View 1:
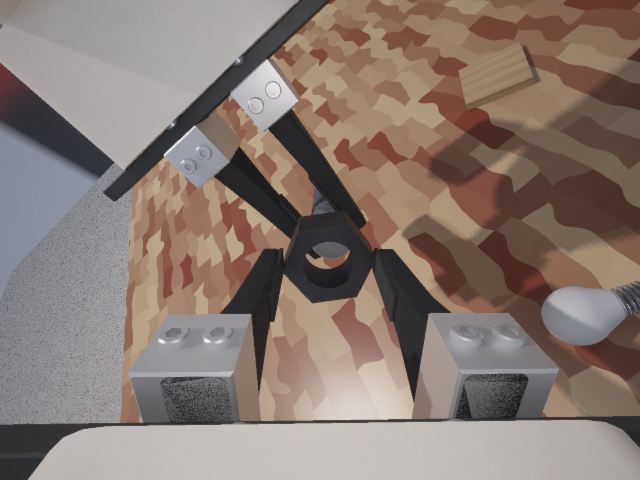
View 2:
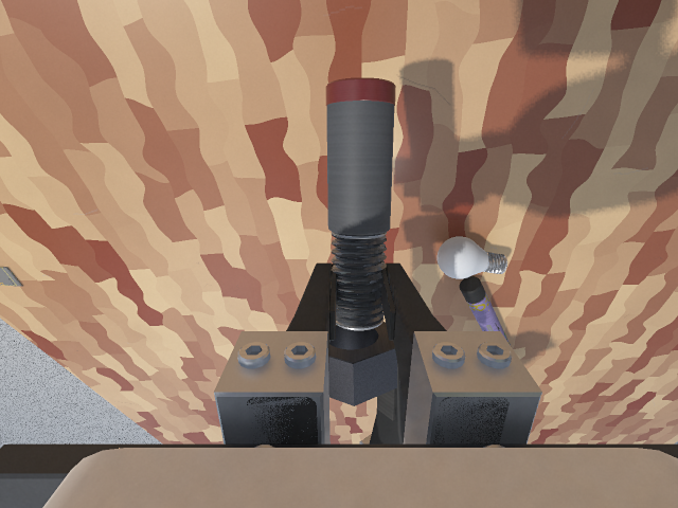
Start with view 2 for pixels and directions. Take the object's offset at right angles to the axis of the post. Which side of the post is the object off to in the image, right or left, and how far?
Left, 2.3 mm

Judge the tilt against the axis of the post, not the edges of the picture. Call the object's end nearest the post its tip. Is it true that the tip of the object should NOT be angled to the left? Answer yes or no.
yes

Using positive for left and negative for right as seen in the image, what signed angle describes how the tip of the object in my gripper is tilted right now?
1.8°

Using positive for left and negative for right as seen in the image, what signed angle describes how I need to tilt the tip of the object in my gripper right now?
-1.8°
